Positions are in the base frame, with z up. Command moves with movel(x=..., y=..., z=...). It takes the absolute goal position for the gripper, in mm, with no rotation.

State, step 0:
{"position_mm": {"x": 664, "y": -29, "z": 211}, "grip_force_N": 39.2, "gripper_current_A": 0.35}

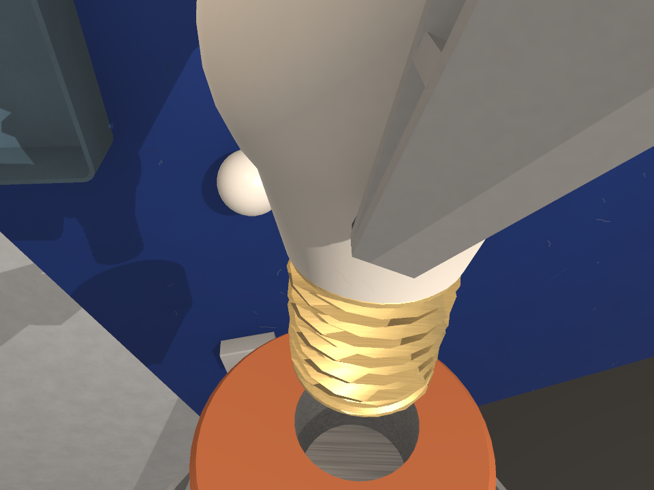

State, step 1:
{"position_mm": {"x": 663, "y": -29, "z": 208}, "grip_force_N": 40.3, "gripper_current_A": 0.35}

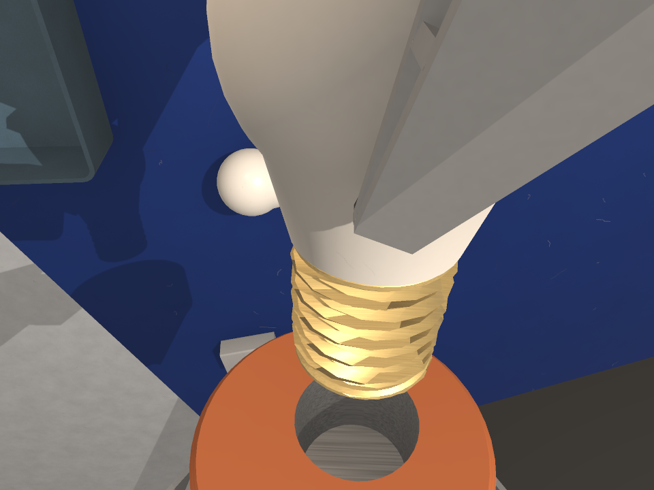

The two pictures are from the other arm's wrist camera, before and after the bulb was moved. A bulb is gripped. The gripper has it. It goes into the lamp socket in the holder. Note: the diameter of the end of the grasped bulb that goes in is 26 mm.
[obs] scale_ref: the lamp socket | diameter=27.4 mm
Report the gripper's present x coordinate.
663

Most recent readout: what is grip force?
40.3 N
